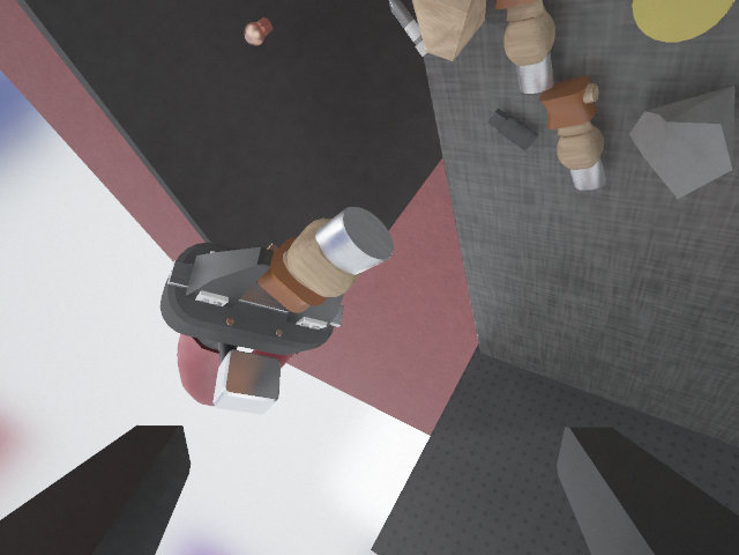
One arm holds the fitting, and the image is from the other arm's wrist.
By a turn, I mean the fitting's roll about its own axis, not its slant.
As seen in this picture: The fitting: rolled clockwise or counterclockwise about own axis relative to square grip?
clockwise
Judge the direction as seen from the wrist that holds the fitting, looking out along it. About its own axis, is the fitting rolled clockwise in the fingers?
no
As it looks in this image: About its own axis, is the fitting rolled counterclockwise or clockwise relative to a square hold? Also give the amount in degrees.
clockwise, 26.4°
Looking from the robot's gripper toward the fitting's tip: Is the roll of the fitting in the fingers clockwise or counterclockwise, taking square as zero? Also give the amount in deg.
counterclockwise, 26.4°
